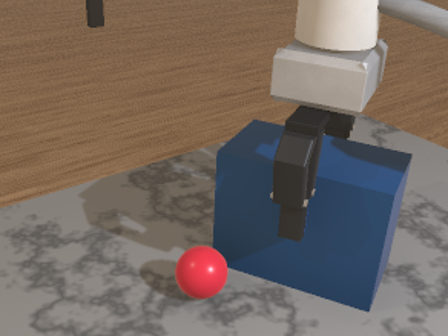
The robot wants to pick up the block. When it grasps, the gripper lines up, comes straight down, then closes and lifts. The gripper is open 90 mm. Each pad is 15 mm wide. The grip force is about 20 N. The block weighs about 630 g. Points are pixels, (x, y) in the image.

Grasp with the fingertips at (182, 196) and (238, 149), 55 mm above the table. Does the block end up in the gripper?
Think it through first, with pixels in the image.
Way in: clear.
Between the pads: nothing. They close 11 mm to the side of it.
Answer: No
